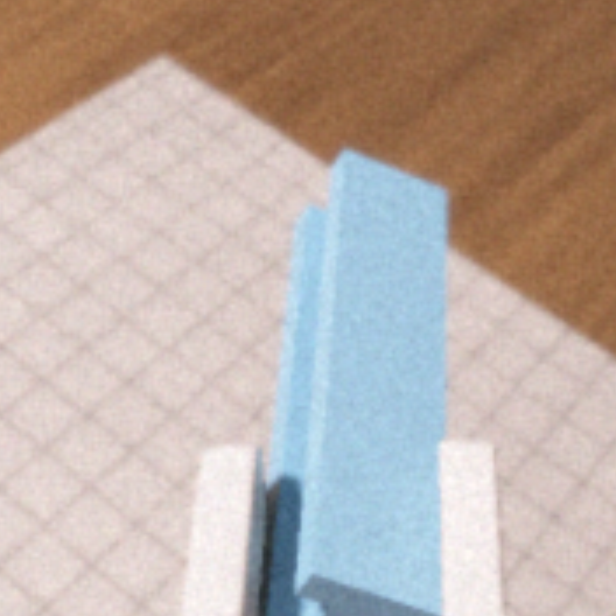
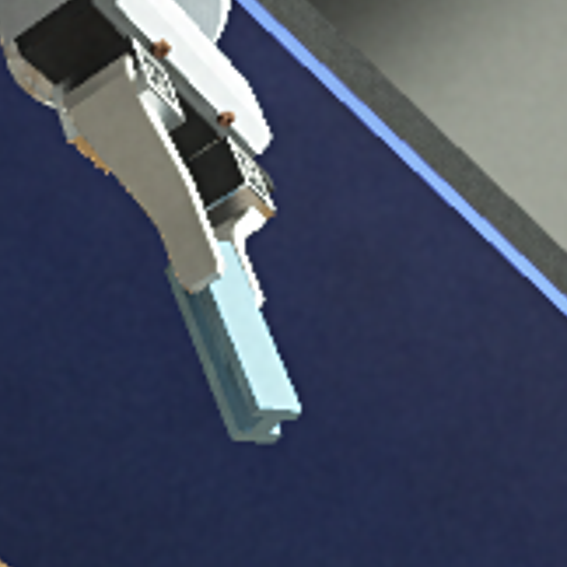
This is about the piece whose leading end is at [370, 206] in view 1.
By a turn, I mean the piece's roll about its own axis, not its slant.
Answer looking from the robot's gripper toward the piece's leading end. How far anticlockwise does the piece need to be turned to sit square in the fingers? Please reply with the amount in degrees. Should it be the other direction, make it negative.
29
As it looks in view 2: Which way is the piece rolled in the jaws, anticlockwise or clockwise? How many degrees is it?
29° anticlockwise
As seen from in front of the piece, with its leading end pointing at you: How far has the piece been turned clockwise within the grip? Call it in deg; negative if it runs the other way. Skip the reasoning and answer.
-29
